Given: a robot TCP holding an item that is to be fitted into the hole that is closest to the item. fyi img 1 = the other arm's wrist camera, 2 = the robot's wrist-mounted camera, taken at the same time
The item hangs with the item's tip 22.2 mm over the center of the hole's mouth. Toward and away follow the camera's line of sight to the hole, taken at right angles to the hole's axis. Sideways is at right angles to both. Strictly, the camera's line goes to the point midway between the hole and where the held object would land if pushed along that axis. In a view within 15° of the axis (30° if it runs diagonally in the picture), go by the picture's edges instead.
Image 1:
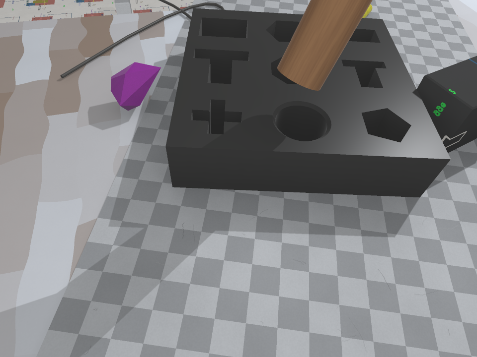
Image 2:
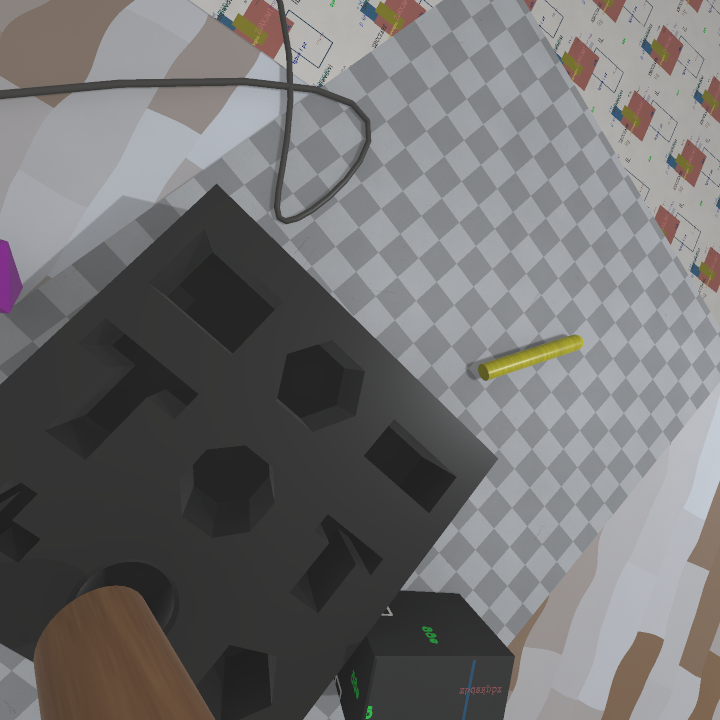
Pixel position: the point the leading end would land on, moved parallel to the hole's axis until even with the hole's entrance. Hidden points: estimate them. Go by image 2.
[122, 585]

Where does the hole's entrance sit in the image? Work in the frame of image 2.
[123, 610]

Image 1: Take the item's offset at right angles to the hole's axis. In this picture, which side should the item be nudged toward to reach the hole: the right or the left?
It should be nudged toward the right.

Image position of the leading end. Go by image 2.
[95, 636]

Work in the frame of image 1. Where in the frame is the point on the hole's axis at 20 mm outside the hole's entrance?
[309, 89]

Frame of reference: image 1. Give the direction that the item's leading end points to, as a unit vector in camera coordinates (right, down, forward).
[-0.40, 0.76, 0.51]

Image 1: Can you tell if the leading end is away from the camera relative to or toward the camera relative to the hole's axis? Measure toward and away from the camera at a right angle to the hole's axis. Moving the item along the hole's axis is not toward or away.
Away

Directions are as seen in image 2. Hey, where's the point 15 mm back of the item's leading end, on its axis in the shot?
[108, 673]

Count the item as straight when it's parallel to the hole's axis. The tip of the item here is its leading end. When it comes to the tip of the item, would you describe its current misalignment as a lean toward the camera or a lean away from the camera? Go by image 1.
Toward

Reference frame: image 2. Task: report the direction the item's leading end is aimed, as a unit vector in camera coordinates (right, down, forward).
[-0.68, -0.04, 0.73]

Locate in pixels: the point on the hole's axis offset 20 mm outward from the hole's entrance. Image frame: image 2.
[99, 660]

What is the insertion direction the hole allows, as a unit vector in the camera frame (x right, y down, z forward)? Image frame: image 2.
[-0.28, -0.01, 0.96]

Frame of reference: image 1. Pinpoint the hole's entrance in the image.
[301, 120]

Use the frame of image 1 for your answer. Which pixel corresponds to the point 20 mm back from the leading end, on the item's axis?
[320, 38]

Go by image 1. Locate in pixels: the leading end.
[298, 78]

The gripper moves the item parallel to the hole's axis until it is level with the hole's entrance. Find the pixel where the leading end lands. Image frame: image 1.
[291, 112]

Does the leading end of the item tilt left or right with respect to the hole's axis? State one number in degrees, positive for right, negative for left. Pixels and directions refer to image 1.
-16

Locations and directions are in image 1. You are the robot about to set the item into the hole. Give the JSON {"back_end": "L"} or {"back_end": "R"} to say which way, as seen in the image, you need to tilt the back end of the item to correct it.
{"back_end": "L"}

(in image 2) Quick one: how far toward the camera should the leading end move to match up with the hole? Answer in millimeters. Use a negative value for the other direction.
-7

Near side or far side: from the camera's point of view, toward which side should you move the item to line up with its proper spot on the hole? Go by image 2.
Far side
